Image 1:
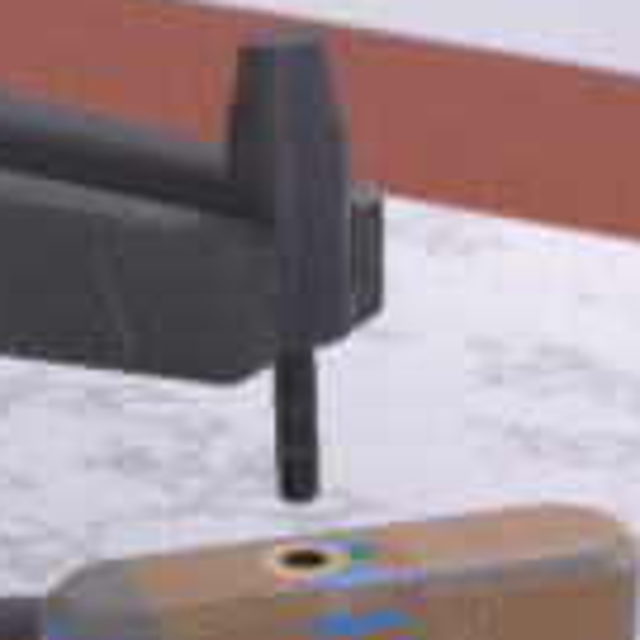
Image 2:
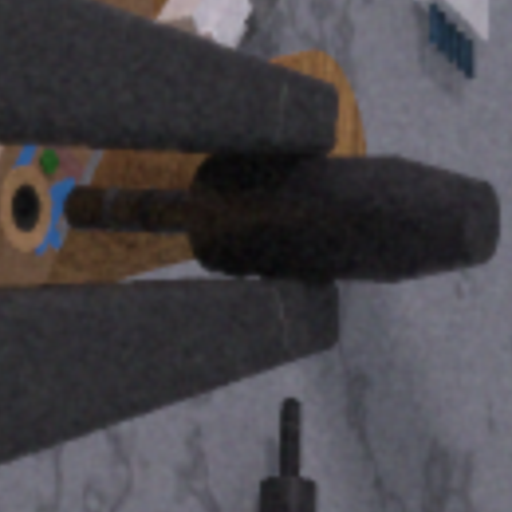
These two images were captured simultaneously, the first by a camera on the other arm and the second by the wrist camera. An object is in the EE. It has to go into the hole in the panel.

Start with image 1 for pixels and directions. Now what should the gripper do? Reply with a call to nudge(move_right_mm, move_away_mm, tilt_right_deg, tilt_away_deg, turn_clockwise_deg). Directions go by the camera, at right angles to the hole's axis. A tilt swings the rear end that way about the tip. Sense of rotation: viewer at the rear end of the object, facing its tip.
nudge(0.4, -0.3, 2, 1, 0)
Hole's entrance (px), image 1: [305, 559]
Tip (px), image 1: [299, 499]
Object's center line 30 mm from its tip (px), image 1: [285, 124]
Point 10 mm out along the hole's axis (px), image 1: [304, 442]
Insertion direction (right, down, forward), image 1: [0.05, 0.86, 0.50]
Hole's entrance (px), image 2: [25, 208]
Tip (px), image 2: [72, 207]
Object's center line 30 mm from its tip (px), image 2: [403, 220]
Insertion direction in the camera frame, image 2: [-0.93, 0.02, 0.37]
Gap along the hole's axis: 5.1 mm
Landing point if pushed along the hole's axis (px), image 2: [21, 207]
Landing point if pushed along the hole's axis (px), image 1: [299, 558]
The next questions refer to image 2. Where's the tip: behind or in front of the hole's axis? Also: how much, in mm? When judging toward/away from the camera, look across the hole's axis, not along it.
In front, 0.5 mm
